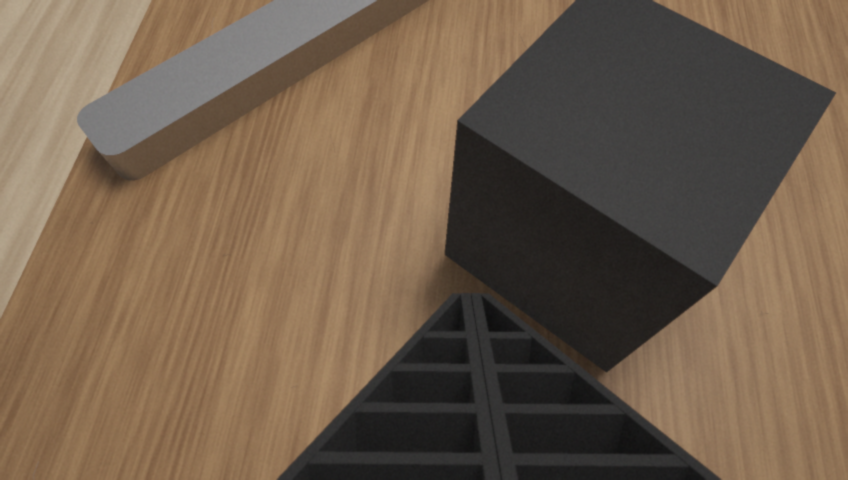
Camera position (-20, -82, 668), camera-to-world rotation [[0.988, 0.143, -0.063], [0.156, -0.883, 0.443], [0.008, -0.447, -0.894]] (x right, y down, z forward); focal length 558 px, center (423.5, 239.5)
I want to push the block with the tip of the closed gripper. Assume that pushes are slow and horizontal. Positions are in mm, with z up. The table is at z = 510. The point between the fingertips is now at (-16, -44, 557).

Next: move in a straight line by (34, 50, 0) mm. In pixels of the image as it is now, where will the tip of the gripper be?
(633, 147)

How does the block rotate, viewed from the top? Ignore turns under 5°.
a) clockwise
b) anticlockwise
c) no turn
c
